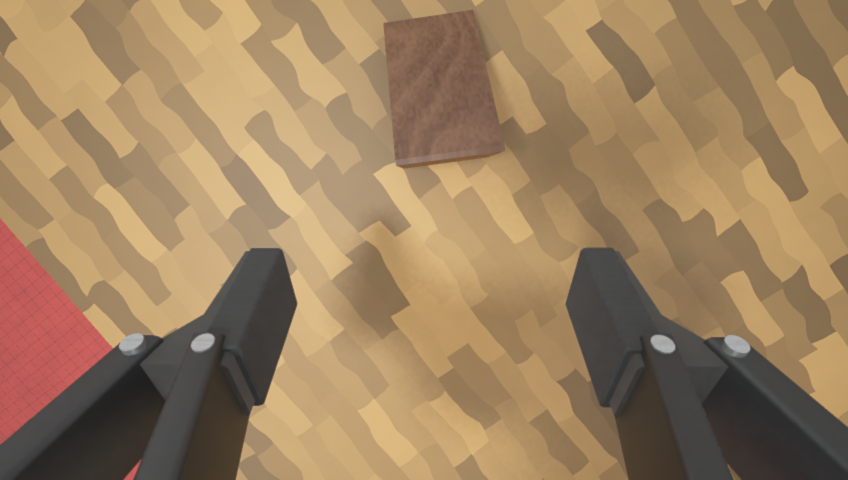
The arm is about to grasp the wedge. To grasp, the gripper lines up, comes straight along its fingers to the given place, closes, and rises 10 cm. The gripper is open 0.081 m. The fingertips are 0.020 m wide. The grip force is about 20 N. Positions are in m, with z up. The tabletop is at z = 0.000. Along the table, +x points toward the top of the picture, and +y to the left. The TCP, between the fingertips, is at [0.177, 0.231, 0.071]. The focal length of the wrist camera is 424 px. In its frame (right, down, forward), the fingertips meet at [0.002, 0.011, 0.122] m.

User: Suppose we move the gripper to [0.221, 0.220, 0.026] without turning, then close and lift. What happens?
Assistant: It's held firmly, and lifts cleanly.

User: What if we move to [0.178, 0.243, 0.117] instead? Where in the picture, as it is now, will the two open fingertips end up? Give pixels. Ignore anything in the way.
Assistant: [142, 330] and [593, 331]

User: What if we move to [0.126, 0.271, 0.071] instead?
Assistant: [170, 437] and [433, 439]

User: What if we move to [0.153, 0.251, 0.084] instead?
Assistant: [205, 377] and [510, 378]

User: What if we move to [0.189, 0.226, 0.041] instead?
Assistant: [333, 225] and [562, 224]

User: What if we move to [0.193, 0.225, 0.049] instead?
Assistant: [328, 215] and [572, 214]

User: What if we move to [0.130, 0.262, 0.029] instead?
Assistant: [256, 367] and [456, 368]

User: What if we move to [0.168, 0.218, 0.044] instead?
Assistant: [354, 285] and [584, 286]
